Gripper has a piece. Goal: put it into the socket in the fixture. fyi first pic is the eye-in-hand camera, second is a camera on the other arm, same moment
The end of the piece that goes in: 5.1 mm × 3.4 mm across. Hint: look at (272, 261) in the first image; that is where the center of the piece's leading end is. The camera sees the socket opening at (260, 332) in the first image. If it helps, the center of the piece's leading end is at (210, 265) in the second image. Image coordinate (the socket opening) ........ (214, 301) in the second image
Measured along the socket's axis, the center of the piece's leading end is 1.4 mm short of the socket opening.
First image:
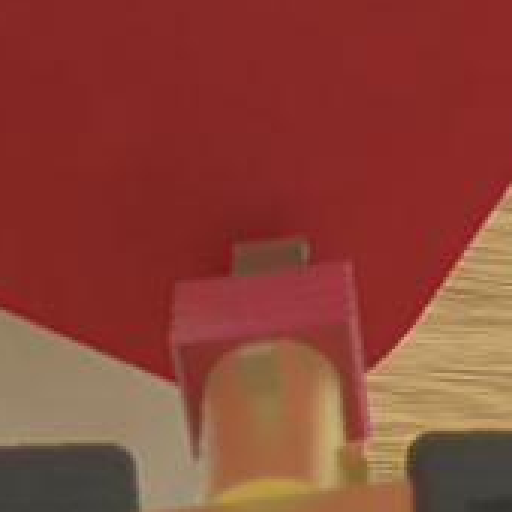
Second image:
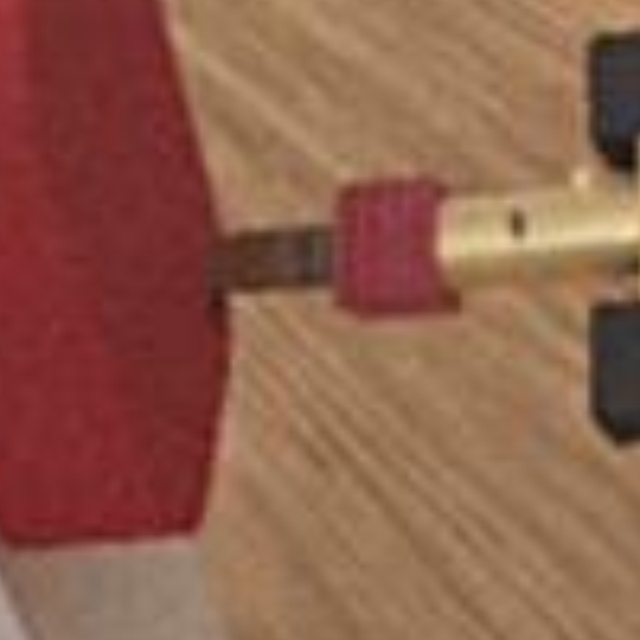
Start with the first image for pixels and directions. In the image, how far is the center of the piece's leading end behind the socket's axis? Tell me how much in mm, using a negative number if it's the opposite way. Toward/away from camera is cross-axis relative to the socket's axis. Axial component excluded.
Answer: -7
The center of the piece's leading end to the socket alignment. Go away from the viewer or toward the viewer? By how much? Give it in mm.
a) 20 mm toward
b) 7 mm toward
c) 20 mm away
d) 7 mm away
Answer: d
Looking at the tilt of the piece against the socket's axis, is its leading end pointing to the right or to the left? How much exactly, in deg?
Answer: 4 degrees right
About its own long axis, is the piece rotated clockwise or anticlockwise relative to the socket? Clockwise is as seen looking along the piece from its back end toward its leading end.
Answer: Anticlockwise
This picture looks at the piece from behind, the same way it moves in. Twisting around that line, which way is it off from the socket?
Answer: Counterclockwise.
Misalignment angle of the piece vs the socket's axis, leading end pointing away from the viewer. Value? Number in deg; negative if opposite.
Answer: 9
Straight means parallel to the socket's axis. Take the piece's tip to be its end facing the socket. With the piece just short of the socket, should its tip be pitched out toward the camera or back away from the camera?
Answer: Out toward the camera
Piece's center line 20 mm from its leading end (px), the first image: (272, 372)
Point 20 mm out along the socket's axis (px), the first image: (287, 484)
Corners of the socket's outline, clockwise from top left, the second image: (213, 266), (223, 299), (216, 337), (206, 304)
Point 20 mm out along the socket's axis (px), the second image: (421, 277)
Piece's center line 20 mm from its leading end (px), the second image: (416, 248)
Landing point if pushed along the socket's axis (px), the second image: (195, 267)
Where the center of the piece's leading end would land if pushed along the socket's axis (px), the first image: (270, 251)
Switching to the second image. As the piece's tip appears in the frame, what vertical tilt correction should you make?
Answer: Tip tilted down
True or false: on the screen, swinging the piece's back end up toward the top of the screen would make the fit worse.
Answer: False
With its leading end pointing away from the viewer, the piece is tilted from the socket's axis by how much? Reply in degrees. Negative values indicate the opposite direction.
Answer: 9
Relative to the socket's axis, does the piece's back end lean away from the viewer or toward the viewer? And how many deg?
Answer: 9 degrees toward
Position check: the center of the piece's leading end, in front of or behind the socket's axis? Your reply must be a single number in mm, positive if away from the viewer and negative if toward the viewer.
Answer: -6
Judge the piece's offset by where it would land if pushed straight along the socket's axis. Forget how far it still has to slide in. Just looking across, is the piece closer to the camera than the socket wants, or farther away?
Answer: closer
